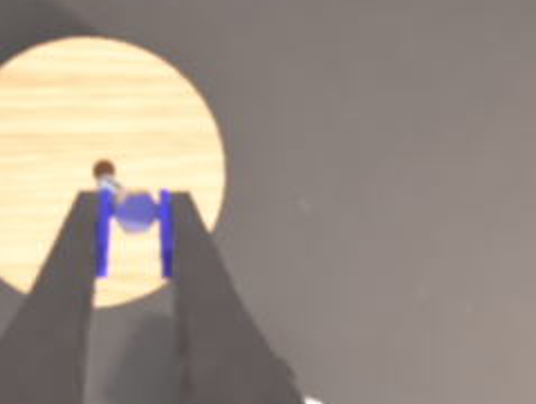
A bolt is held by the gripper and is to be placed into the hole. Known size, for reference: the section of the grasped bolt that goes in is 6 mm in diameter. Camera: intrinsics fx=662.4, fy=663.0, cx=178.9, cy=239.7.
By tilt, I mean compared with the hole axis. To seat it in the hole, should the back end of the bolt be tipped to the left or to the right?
left
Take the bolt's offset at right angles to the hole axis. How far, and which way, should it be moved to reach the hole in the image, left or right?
2.3 mm right
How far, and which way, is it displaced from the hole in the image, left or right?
2.3 mm left
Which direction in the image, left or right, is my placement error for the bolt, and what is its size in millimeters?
Left, 2.3 mm
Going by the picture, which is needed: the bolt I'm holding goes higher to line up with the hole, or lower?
lower
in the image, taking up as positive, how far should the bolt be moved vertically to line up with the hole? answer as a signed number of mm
-3.1 mm
